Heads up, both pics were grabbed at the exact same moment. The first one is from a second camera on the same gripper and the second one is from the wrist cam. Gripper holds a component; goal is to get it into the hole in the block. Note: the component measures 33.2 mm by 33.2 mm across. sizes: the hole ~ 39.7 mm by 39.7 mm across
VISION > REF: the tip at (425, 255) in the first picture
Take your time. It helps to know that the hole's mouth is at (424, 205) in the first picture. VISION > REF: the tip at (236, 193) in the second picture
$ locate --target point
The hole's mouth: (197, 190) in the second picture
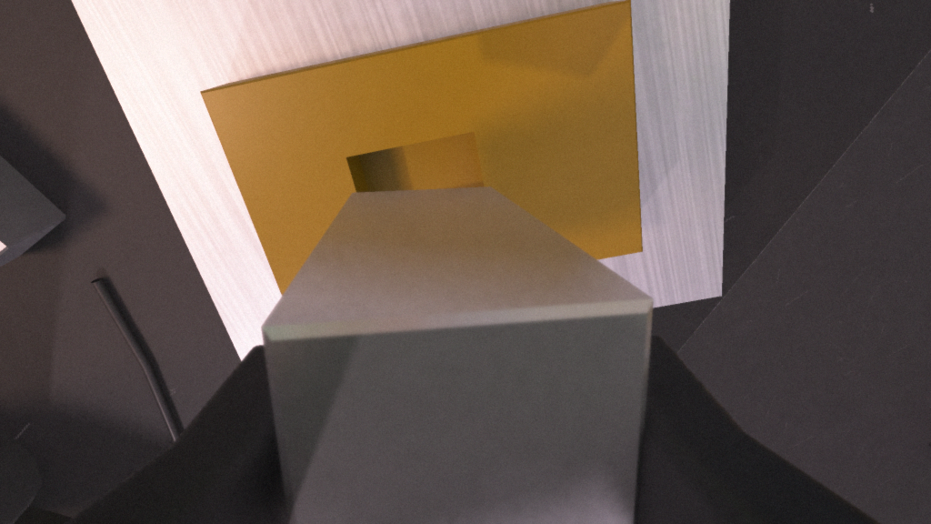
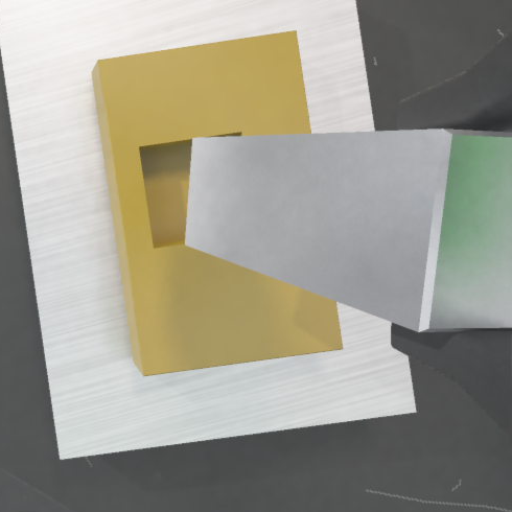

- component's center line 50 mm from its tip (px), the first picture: (441, 333)
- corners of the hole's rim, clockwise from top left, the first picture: (345, 157), (474, 131), (495, 250), (380, 271)
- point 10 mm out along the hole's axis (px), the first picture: (422, 216)
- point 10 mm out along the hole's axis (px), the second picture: (205, 189)
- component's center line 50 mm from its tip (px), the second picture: (357, 210)
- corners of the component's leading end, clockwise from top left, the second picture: (193, 140), (286, 145), (277, 243), (186, 241)
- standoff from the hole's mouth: 38.7 mm
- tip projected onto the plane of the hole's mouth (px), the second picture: (198, 196)
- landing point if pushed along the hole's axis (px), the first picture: (431, 204)
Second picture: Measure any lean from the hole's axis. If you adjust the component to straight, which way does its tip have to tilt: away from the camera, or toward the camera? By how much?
Away from the camera, 9.6 degrees
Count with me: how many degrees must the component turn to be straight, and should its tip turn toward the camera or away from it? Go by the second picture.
9.6 degrees, away from the camera.
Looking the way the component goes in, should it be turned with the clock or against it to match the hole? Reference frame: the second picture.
Against it
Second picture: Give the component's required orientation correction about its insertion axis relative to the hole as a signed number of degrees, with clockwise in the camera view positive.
-10.1°
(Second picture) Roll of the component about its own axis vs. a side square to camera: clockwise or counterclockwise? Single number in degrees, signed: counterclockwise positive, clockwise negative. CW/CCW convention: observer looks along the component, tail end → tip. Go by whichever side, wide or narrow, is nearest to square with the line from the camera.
6.0
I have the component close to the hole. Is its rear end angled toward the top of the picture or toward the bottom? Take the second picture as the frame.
Bottom
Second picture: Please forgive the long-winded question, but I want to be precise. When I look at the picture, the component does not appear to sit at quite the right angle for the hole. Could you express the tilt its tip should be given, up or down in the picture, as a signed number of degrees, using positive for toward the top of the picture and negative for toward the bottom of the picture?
-7.3°
